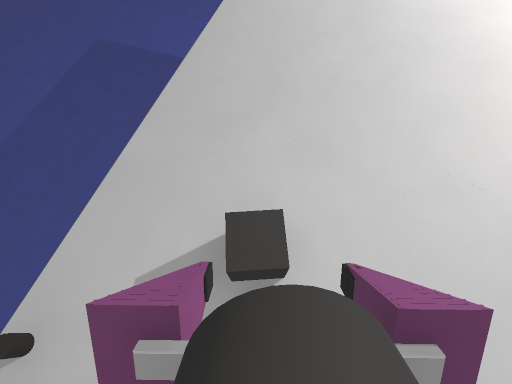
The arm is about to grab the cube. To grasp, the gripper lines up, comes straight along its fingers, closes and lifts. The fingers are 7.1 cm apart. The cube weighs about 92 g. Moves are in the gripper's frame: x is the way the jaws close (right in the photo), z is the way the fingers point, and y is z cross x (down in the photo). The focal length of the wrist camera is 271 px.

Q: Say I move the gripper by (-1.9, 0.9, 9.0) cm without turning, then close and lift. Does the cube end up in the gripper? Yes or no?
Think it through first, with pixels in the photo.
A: Open fingertips: (209, 228) and (289, 229)
Their height above the table: 1.9 cm
Way in: clear.
The fingers overlap it by 4.2 cm from their tips.
Width at the pads: 4.7 cm
Once gripped, the pads press on it head-on.
Weight: about 92 g
Center of mass: (256, 246)
The pads can hold that.
Answer: Yes

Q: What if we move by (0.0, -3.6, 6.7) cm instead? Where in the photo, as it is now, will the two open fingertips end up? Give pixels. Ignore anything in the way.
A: (226, 185) and (319, 186)

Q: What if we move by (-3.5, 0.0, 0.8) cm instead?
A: (155, 265) and (276, 267)
